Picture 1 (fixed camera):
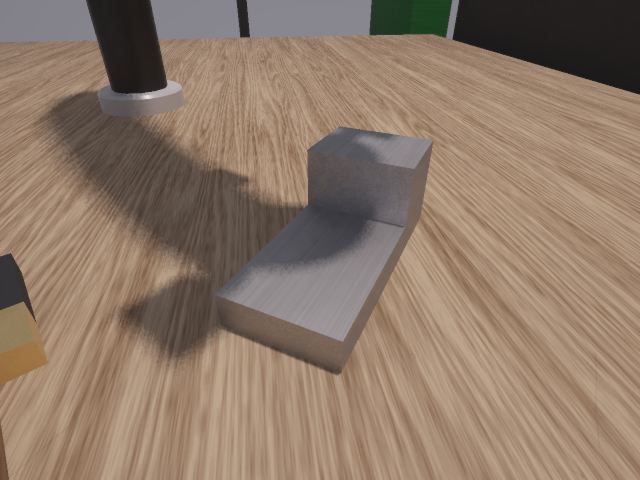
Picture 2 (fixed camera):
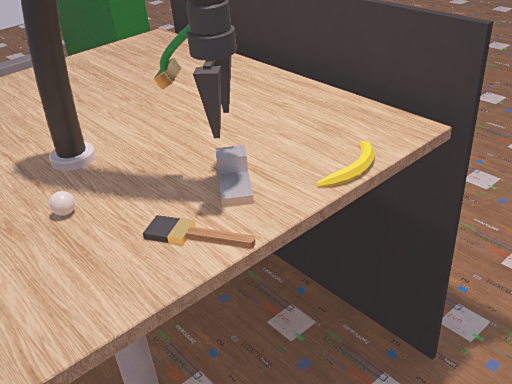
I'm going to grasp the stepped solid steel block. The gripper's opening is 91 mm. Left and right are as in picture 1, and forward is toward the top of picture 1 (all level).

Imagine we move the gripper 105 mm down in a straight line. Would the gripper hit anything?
Yes.
